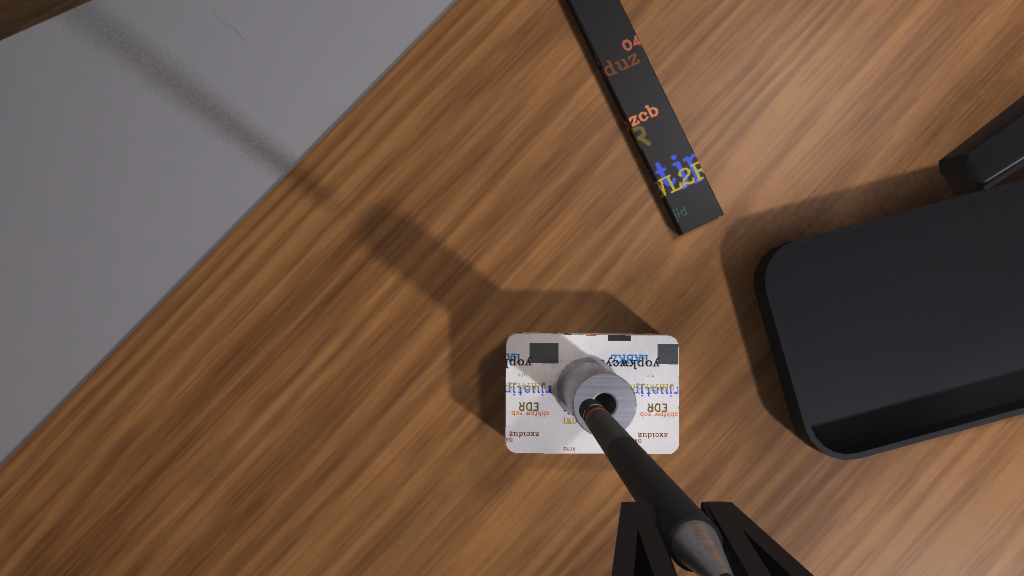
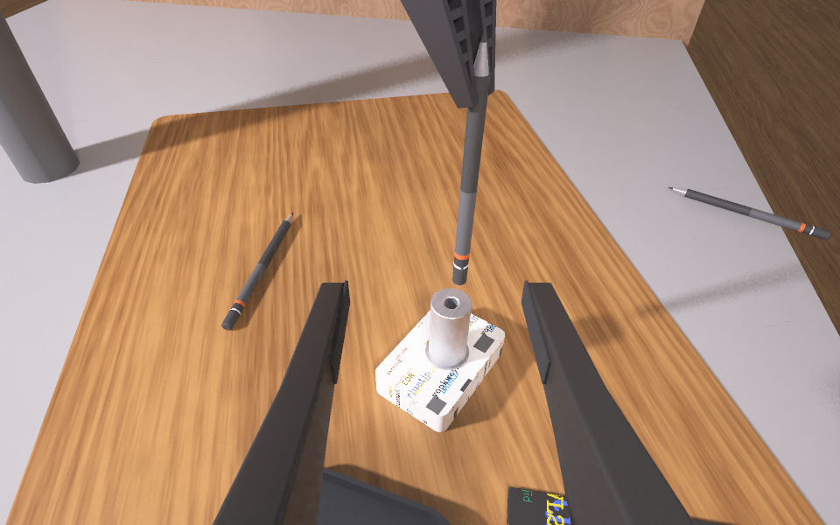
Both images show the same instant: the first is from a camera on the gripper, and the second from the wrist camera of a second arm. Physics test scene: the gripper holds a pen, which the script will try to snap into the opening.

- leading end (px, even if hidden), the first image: (590, 409)
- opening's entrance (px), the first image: (604, 404)
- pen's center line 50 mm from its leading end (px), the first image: (617, 444)
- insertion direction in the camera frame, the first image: [0.00, 0.04, 1.00]
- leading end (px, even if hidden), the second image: (459, 281)
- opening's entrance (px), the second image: (451, 302)
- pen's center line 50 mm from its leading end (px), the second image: (467, 204)
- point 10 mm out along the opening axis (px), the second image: (452, 289)
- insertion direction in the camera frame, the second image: [-0.01, 0.71, 0.70]
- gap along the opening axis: 10.8 mm
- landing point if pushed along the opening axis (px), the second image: (457, 295)
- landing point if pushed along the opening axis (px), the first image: (585, 404)
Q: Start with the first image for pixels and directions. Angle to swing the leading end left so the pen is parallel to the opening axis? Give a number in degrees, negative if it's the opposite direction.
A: 0
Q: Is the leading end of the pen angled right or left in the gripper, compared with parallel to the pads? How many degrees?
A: 0°
